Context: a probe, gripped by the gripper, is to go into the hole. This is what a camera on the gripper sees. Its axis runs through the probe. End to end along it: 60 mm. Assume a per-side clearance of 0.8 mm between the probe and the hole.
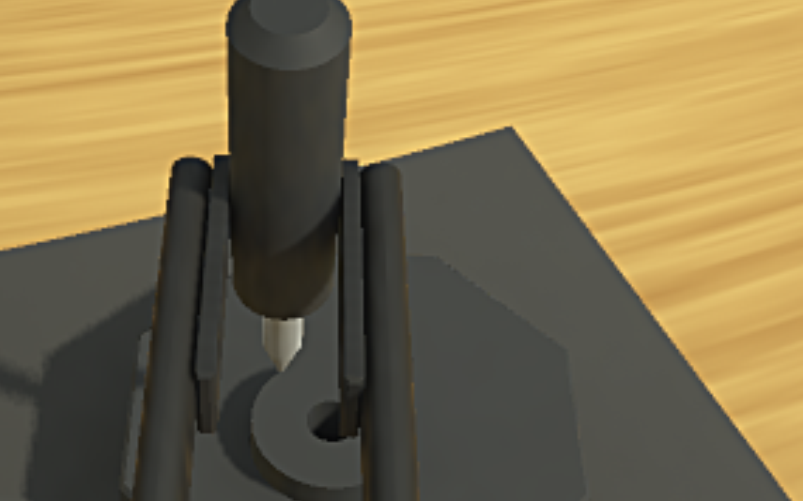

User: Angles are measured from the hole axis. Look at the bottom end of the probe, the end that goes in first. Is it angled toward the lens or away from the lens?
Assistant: away

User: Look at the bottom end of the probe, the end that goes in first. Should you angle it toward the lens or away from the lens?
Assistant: toward

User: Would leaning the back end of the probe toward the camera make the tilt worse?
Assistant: Yes

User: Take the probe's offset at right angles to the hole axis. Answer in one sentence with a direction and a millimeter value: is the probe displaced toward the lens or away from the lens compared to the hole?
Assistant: It is displaced 0.7 mm toward the lens.

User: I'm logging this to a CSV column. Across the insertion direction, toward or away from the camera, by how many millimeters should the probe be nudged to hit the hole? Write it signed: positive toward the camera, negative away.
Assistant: -0.7

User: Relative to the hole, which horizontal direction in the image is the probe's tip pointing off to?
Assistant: Right

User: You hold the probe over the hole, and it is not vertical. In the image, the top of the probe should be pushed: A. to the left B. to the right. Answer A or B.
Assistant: B

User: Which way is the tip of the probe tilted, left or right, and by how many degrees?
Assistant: Right, 2 degrees

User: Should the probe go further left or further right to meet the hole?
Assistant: right

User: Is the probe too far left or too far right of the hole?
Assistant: left
